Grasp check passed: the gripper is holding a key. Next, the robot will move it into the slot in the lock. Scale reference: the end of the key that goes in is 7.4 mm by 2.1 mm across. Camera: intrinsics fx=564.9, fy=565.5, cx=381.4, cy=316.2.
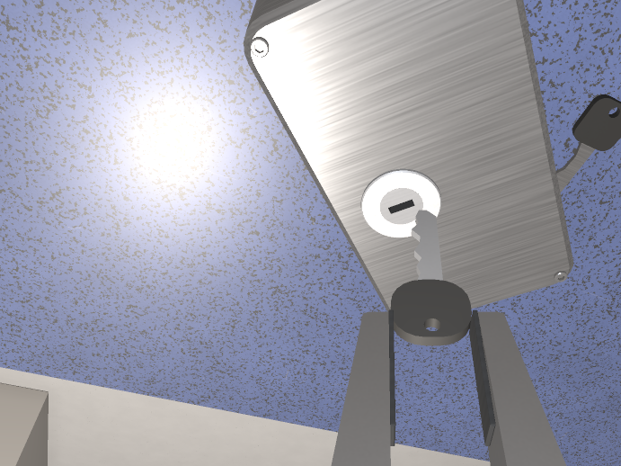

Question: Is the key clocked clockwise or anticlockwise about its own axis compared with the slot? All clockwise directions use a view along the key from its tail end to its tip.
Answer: clockwise
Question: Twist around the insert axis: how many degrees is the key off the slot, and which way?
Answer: 21°, clockwise
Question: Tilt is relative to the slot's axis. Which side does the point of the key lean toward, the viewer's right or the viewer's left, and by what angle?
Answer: The viewer's right, 2°
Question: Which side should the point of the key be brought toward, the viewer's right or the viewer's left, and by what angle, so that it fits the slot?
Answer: The viewer's left, 2°
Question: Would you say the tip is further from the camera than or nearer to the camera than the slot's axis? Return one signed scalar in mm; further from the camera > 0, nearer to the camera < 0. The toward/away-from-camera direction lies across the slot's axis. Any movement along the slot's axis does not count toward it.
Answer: -2.3
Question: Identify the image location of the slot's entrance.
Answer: (401, 206)
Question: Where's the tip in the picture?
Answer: (422, 213)
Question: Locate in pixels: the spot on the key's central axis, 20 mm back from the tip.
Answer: (426, 257)
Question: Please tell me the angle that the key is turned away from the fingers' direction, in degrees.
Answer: 0°
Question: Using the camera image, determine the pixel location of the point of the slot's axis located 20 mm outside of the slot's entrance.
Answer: (406, 248)
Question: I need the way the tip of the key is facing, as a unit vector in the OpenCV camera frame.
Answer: [0.00, -0.73, 0.69]
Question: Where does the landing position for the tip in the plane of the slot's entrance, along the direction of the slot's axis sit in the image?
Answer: (420, 197)
